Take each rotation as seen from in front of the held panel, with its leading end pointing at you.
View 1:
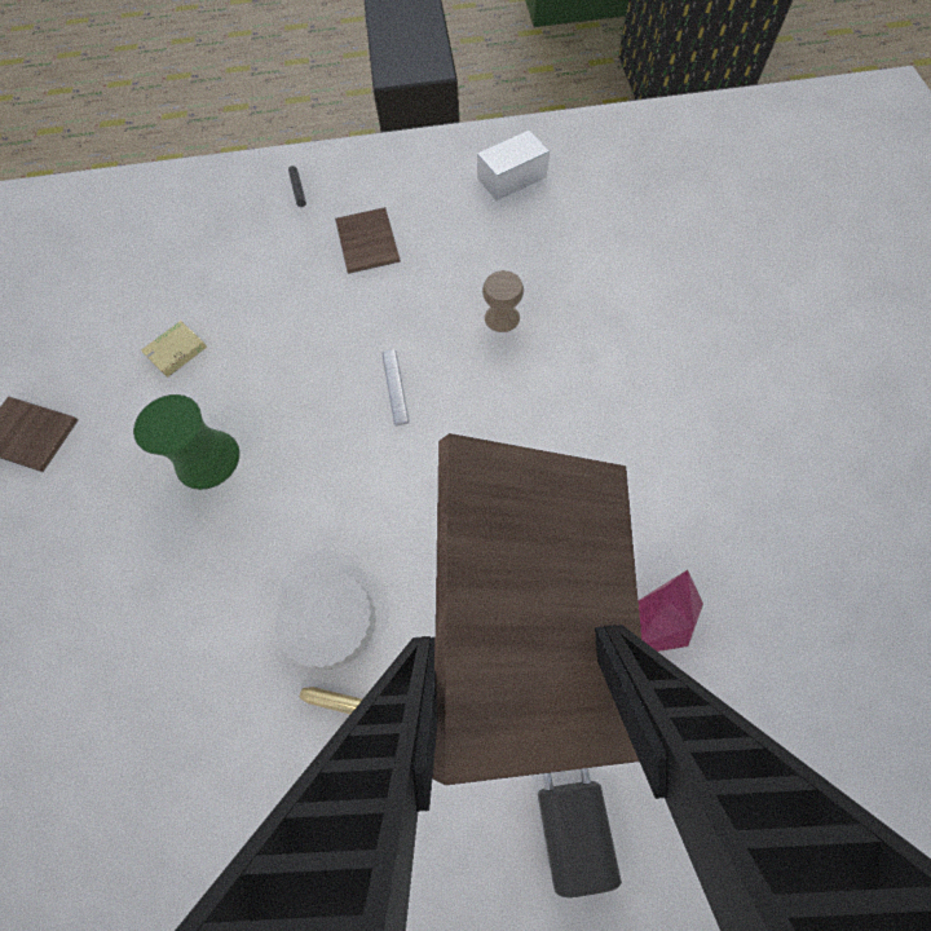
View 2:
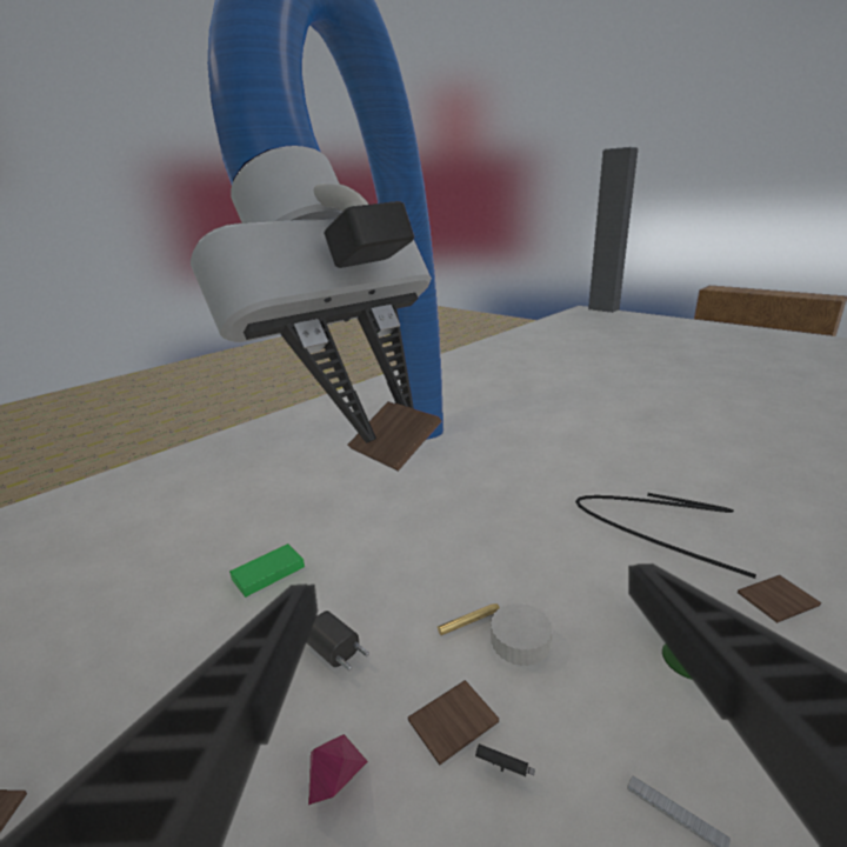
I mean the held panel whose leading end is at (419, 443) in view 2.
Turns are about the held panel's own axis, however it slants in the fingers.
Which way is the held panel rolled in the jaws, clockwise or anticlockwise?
Anticlockwise
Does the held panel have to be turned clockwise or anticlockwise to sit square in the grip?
Clockwise
